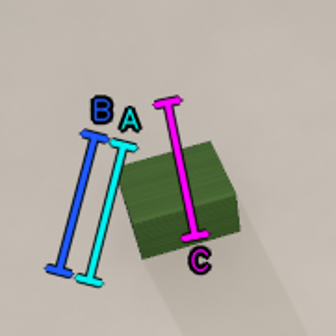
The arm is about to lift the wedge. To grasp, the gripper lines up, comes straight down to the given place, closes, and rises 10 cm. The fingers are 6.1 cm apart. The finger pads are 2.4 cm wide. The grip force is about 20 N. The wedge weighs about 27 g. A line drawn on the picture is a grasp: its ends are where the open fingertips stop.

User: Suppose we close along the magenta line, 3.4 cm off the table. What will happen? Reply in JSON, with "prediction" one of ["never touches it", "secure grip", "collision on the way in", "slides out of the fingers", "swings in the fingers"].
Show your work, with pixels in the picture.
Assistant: Open fingertips: (167, 102) and (195, 236)
Way in: clear.
Between the pads: nothing. They close 0.4 cm short of it.
Answer: {"prediction": "never touches it"}
